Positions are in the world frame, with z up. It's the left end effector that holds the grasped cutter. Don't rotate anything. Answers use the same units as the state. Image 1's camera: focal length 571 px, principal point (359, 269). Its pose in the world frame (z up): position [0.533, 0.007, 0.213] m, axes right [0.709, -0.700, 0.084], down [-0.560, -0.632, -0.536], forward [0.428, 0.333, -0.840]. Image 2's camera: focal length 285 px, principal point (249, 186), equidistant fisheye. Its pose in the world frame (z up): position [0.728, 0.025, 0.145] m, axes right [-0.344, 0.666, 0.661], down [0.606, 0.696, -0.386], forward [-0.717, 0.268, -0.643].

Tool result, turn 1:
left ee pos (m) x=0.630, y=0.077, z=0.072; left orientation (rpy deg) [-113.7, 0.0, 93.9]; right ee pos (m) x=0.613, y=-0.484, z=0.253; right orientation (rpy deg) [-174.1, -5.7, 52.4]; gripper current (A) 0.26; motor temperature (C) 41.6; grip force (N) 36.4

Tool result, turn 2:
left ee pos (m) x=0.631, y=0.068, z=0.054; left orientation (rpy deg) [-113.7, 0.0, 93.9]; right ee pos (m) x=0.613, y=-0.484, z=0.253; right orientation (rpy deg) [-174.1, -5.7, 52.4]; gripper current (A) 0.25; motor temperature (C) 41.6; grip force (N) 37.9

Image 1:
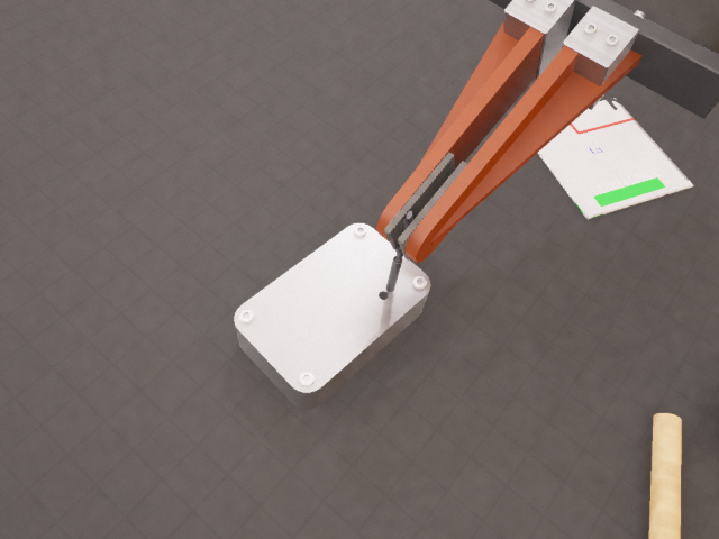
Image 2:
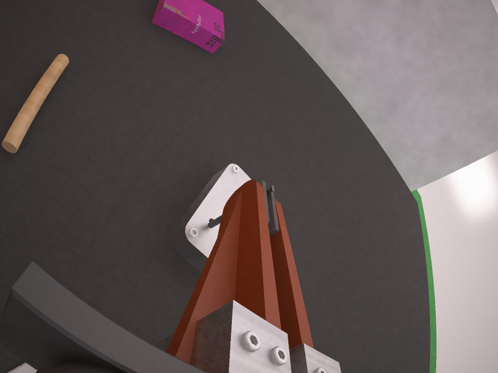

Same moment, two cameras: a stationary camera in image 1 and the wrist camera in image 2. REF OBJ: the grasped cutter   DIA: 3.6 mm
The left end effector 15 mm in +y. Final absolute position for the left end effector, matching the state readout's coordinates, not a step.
x=0.631, y=0.083, z=0.054

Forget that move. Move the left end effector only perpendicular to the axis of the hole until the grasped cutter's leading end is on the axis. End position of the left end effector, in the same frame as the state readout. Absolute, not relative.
x=0.627, y=0.068, z=0.054

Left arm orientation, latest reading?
[-113.7, 0.0, 93.9]
